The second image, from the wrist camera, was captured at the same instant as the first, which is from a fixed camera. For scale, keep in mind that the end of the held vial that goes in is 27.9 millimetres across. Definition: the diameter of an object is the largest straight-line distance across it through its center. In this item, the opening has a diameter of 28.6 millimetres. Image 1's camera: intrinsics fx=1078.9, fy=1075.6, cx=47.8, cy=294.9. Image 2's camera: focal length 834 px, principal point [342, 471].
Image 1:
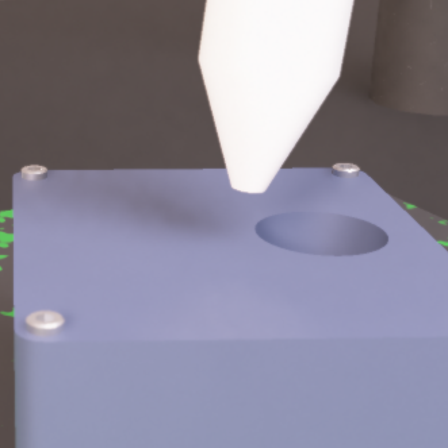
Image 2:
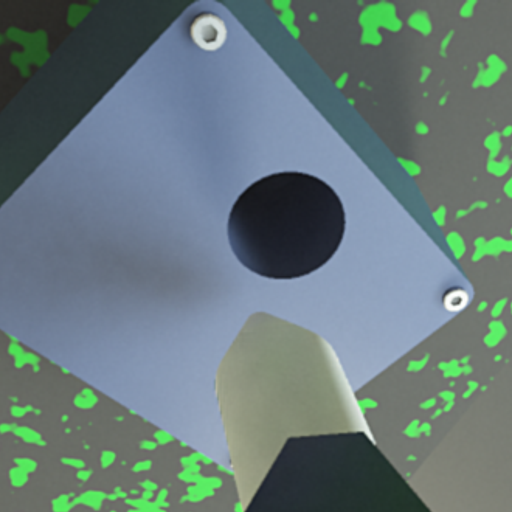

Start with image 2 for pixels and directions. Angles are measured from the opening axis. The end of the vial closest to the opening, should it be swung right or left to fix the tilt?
It should be swung right.
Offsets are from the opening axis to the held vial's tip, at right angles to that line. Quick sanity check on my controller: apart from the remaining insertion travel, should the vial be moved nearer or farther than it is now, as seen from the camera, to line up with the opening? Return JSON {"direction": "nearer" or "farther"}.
{"direction": "nearer"}
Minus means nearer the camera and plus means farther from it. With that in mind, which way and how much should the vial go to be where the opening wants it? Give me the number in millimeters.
-15.7 mm
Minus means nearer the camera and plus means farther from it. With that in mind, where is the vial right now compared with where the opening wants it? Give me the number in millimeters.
+15.7 mm
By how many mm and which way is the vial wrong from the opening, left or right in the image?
12.3 mm left
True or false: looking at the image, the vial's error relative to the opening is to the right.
False
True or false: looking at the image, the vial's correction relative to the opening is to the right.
True
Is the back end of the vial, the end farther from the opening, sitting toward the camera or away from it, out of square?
Toward the camera
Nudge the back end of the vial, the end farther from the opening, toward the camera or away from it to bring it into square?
Away from it
